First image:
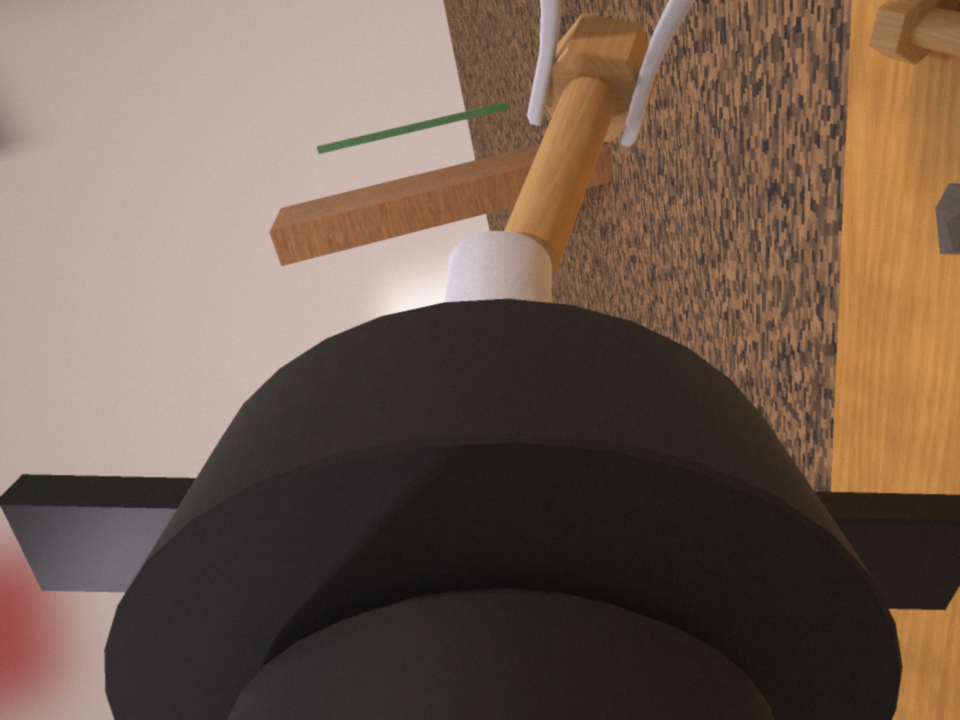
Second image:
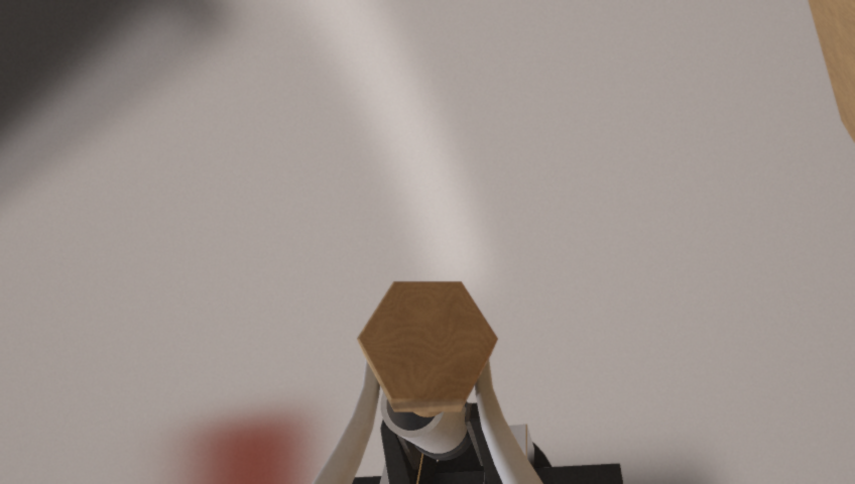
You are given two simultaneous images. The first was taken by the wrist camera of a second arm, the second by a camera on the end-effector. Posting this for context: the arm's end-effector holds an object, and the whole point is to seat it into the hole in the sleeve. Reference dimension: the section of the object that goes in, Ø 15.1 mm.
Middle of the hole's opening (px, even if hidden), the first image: (499, 266)
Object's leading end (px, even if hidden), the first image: (526, 260)
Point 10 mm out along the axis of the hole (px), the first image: (501, 234)
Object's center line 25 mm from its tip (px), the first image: (556, 183)
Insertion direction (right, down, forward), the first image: [-0.05, 0.85, -0.52]
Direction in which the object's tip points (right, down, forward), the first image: [-0.33, 0.84, -0.42]
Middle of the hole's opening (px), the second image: (412, 401)
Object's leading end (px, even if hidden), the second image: (427, 394)
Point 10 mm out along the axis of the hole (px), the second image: (403, 394)
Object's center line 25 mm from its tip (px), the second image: (427, 380)
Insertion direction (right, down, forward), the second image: [0.28, 0.47, 0.84]
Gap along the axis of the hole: 3.4 mm
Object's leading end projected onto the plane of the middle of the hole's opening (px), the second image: (430, 397)
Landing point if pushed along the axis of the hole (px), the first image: (526, 271)

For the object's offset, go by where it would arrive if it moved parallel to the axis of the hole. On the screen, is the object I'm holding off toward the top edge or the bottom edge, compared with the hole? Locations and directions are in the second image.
top

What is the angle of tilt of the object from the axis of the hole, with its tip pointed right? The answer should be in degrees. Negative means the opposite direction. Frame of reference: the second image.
-16

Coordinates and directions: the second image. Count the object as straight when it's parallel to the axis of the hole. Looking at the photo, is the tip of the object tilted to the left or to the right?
To the left.

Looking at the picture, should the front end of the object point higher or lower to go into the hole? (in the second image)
lower

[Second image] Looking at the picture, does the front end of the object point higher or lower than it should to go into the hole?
higher

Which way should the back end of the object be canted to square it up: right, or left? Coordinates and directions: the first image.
It should be canted left.
